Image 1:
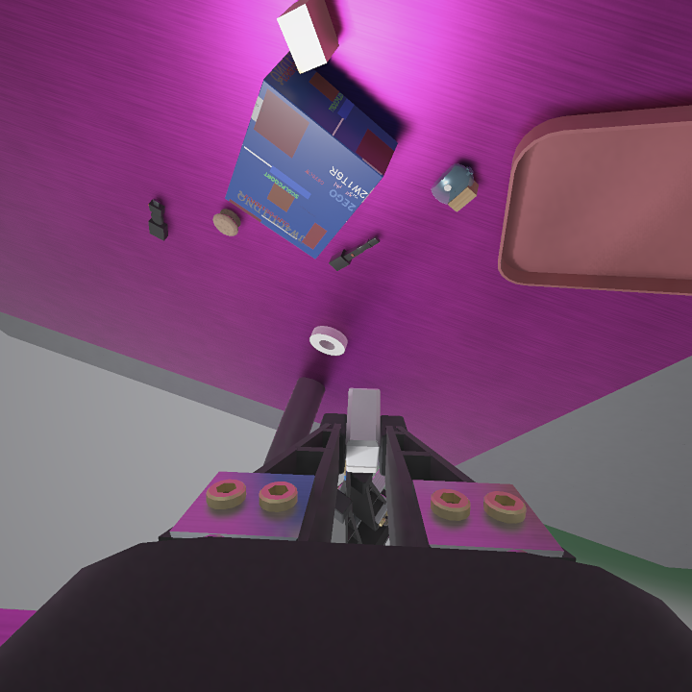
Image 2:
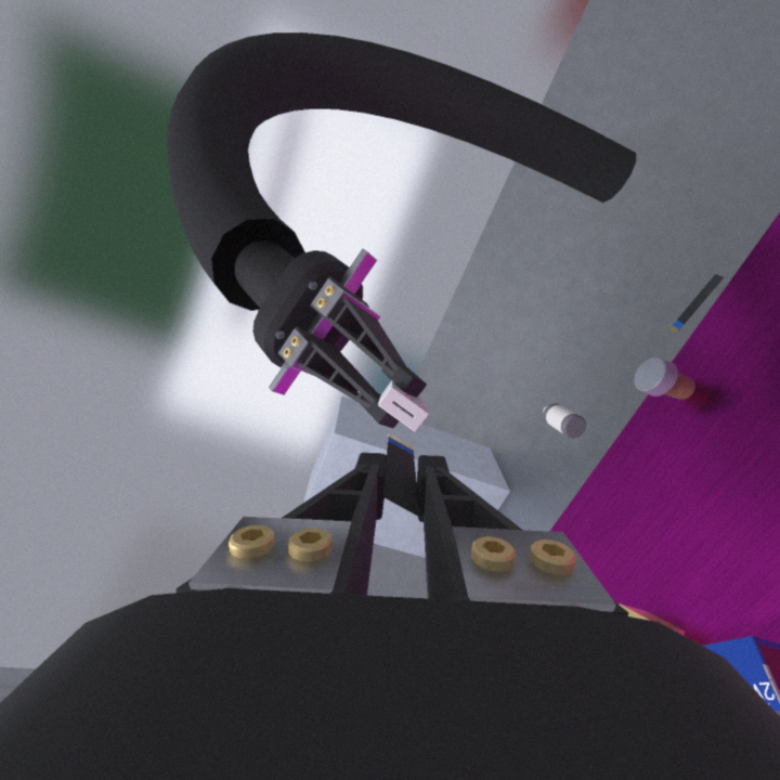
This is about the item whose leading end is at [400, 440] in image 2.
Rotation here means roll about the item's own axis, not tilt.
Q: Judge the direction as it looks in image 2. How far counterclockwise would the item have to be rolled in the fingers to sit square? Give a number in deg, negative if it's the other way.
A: 28
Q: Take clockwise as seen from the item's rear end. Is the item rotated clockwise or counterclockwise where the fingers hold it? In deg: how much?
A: Clockwise, 28°
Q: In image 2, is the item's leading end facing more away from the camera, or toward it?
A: Away
